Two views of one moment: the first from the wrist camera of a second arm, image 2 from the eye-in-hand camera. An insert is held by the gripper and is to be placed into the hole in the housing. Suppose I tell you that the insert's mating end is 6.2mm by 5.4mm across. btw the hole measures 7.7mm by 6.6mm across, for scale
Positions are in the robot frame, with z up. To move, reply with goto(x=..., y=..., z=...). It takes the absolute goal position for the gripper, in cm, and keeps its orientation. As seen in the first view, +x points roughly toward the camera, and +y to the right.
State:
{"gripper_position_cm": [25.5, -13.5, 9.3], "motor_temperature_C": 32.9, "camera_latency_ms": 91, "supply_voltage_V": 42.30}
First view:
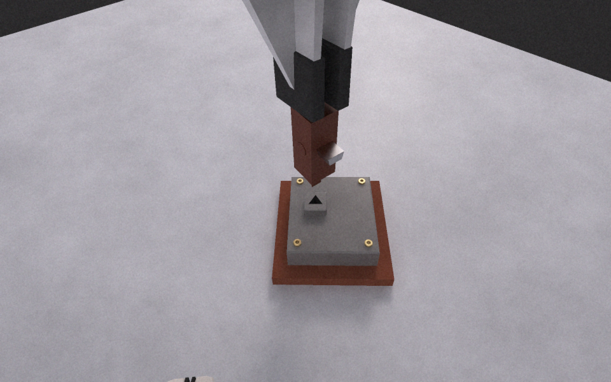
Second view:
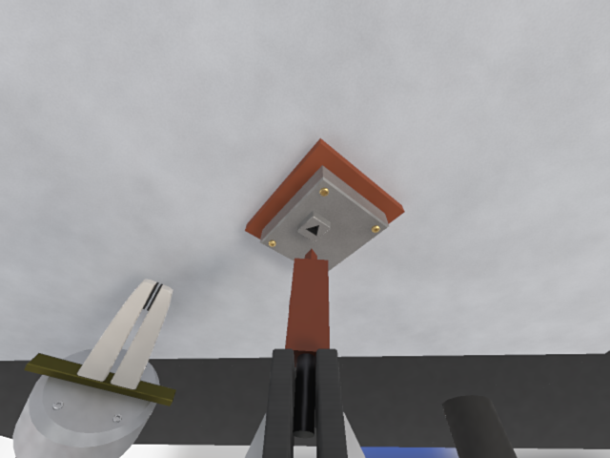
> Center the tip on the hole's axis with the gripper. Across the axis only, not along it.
goto(x=25.4, y=-13.4, z=9.3)
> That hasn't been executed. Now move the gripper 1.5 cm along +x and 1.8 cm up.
goto(x=27.0, y=-13.5, z=11.1)
